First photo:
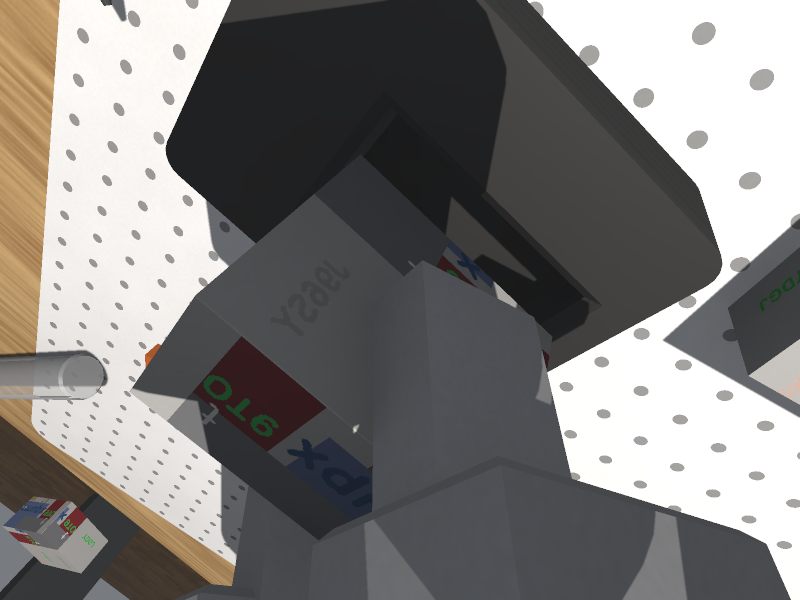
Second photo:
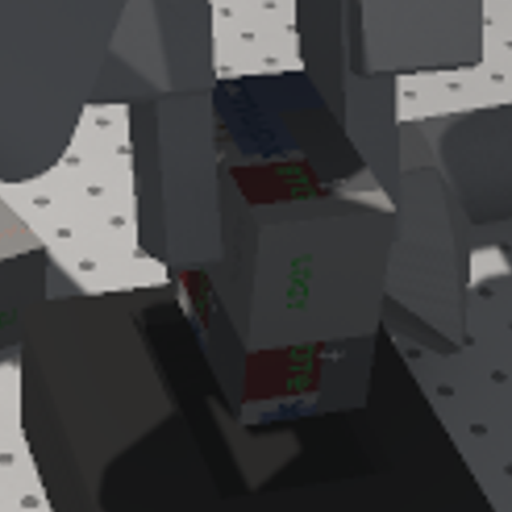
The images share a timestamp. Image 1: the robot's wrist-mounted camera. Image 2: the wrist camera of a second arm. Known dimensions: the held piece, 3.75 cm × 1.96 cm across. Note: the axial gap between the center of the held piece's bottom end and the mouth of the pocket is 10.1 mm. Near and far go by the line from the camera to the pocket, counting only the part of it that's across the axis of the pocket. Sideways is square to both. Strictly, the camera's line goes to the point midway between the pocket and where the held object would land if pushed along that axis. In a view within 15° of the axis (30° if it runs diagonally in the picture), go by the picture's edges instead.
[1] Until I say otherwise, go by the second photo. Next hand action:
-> It's lined up and straight, so guide it straight in.
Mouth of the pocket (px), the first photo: (436, 256)
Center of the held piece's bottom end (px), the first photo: (416, 285)
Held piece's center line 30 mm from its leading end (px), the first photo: (332, 434)
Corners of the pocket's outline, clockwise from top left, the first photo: (386, 110), (583, 303), (475, 369), (304, 214)
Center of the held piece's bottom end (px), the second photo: (262, 339)
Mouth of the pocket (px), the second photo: (256, 387)
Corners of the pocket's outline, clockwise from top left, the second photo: (143, 316), (286, 297), (378, 464), (223, 489)
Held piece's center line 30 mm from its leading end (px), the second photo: (279, 173)
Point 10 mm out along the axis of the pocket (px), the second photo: (262, 337)
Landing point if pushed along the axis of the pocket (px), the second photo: (256, 389)
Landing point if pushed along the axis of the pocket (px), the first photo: (435, 253)
